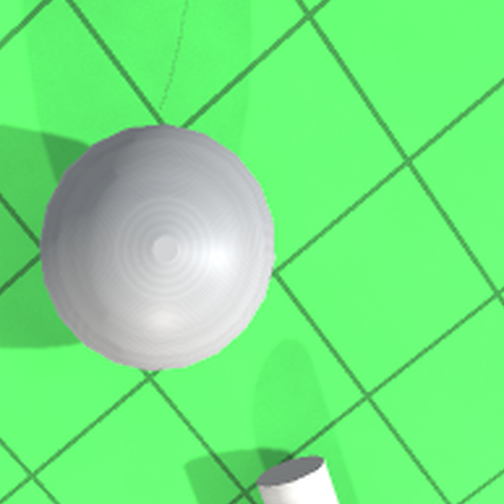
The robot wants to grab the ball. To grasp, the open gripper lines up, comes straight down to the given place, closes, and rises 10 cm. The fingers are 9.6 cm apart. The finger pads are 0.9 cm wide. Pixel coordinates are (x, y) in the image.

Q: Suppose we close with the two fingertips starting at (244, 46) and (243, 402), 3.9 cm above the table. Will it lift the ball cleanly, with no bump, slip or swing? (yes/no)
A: no
